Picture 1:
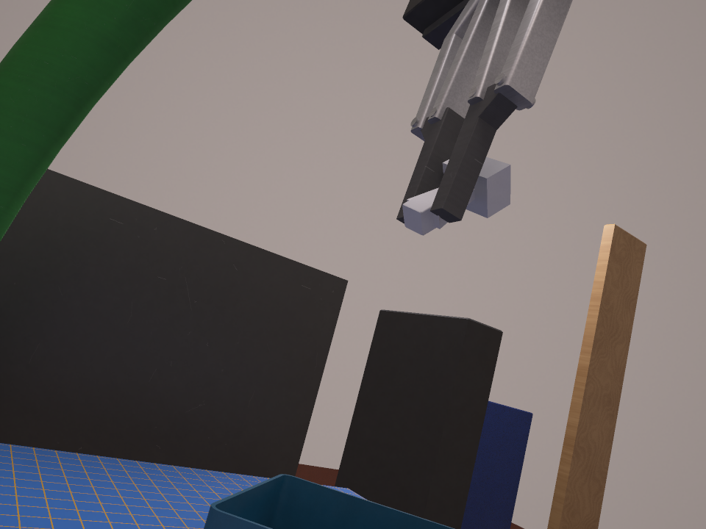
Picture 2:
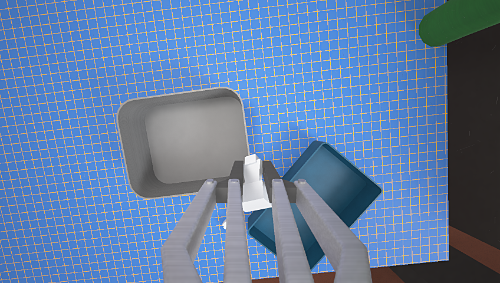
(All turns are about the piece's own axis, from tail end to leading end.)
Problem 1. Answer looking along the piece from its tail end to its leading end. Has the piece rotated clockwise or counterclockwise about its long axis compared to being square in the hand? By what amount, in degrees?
29° counterclockwise
